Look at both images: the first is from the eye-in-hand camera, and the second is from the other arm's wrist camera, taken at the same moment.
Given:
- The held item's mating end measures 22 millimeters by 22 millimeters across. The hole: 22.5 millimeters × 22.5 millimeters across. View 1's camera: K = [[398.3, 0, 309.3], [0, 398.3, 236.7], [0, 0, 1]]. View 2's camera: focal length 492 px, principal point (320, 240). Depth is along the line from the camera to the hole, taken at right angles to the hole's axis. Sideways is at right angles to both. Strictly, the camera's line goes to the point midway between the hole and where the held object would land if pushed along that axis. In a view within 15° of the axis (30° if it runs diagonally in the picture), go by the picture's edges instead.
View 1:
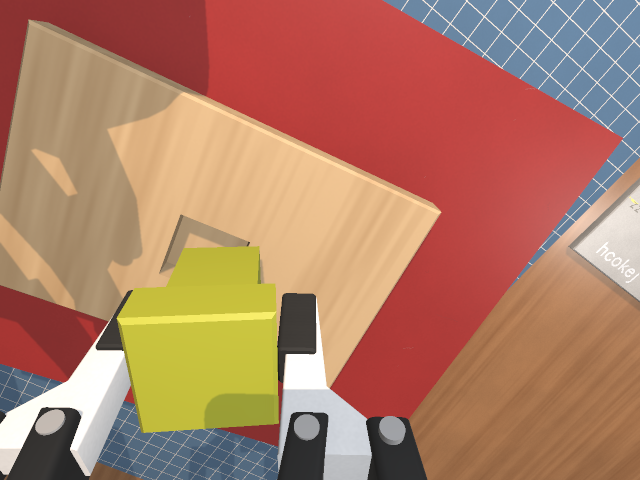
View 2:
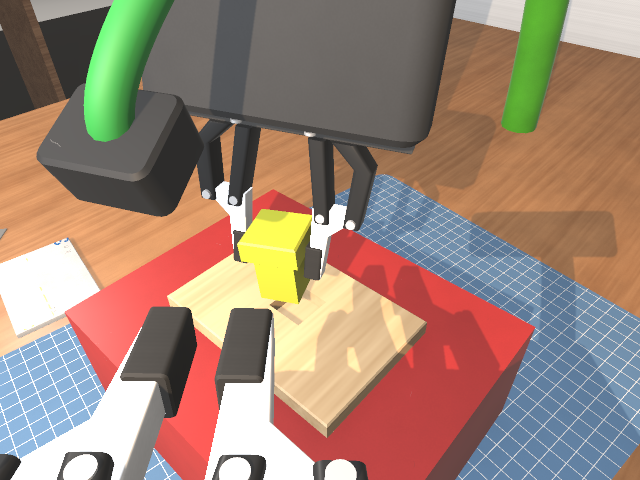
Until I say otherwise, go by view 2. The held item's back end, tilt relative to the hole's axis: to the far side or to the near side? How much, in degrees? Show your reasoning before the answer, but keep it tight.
Tip at (286, 287)
30 mm back along its center line: (280, 245)
If it were straight, that would be at (283, 246)
The difference has a component of 0.9 px to the far side
At about 1.24 px/mm, that's 0.9 / 1.24 = 0.7 mm
Its back end leans asin(0.7 / 30) = 1° that way, so its tip points to the near side
So: 1 degree to the far side
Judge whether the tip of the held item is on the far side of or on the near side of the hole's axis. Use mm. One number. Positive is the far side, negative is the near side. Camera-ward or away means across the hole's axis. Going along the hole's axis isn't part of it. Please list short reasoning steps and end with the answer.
View 2: tip at (286, 287), hole at (297, 303)
View 1: tip at (224, 279), hole at (203, 258)
Let g be the gap along the axis, d the offset away from view 2's camera, and s the offset to the right in view 2
s ≈ -5.4 mm
In view 2 it looks 9.5 mm out along the axis: 0.68 g + 0.73 d + 0.01 s = 9.5
In view 1 it looks 8.2 mm across the axis (right is positive): 0.77 d - 0.64 s = 8.2
Solving: g = 7.4 mm, d = 6.2 mm
So: 6.2
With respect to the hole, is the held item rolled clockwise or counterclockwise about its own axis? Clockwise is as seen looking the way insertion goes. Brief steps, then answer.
Across its tip, its midline runs from (268, 284) to (305, 290)
Matched to the hole, that would run from (273, 278) to (300, 295)
So it's rolled about 24° counterclockwise
So: Counterclockwise
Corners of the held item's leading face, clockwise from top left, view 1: (183, 248), (259, 246), (261, 308), (191, 311)
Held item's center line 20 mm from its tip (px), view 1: (216, 318)
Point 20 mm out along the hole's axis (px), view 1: (188, 291)
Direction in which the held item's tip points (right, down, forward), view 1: [-0.09, -0.40, 0.91]
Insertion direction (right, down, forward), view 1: [-0.03, -0.40, 0.91]
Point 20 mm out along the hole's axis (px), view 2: (296, 277)
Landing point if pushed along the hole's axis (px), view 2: (287, 296)
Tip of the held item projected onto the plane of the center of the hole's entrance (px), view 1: (228, 268)
